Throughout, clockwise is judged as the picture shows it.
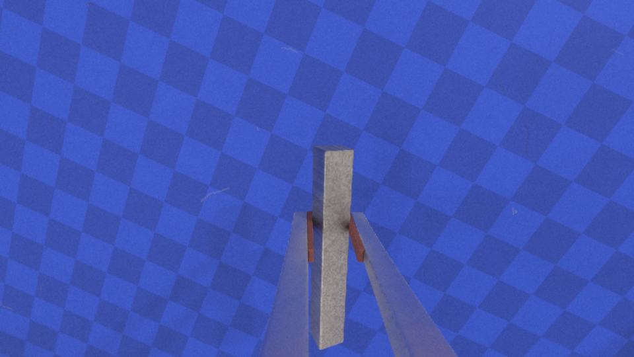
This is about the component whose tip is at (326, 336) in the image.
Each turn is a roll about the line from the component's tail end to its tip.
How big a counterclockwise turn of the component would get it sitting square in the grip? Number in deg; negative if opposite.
-21
